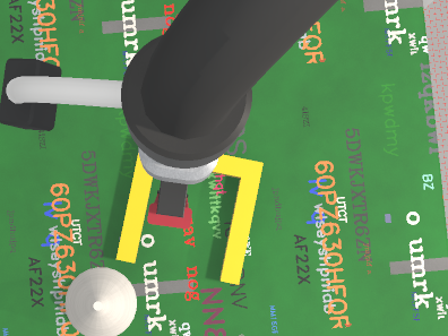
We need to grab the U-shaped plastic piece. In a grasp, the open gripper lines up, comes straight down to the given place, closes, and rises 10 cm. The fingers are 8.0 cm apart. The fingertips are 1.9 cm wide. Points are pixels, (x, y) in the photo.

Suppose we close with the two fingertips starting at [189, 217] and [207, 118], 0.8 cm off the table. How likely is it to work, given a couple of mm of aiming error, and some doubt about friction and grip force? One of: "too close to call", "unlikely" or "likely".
likely
